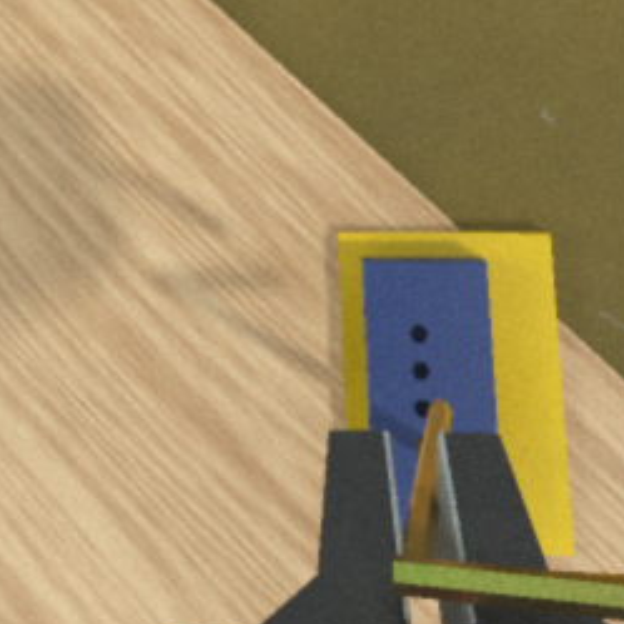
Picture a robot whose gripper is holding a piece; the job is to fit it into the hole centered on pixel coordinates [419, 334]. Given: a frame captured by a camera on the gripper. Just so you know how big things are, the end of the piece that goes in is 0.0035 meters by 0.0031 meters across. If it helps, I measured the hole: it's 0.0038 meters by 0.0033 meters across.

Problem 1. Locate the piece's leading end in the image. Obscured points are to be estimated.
(440, 410)
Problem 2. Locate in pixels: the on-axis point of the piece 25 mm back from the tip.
(432, 456)
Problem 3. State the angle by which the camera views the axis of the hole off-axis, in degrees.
11 degrees
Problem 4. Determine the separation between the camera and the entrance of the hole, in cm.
22.9 cm
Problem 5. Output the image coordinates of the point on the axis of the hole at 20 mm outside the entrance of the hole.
(426, 355)
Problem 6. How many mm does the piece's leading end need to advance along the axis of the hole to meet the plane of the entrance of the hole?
Unclear from nearly end-on: roughly 26 to 50 mm. A look from the side would settle it.
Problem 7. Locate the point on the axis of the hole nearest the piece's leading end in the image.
(438, 388)
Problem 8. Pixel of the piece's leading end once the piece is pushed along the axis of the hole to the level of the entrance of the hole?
(420, 351)
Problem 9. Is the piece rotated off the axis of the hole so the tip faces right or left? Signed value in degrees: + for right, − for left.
7
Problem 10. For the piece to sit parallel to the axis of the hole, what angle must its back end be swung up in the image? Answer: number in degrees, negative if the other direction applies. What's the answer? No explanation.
0
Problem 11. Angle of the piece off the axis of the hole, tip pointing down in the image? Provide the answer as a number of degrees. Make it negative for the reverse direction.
0
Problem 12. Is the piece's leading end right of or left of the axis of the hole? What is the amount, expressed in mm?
right, 0.2 mm
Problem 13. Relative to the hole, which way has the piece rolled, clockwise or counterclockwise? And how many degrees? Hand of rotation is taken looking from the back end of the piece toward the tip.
Unclear from this view: probably between 19 degrees clockwise and 14 degrees counterclockwise. I'd look again from closer, or from another side.
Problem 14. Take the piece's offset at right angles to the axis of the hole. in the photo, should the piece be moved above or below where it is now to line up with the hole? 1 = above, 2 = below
1
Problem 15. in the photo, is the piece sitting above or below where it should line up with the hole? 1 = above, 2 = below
2
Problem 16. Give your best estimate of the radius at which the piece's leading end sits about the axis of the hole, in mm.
3.3 mm
